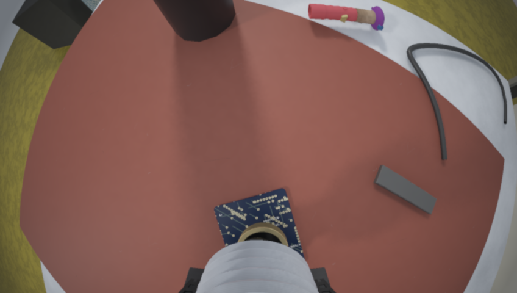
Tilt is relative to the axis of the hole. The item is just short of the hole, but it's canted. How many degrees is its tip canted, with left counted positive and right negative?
+4.6°
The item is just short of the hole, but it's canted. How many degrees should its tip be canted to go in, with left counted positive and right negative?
-4.6°
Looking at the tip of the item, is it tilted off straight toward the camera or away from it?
Toward
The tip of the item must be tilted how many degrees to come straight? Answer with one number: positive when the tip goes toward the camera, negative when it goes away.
-9.6°
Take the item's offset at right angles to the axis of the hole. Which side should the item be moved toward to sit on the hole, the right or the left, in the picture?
right
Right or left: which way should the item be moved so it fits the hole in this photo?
right
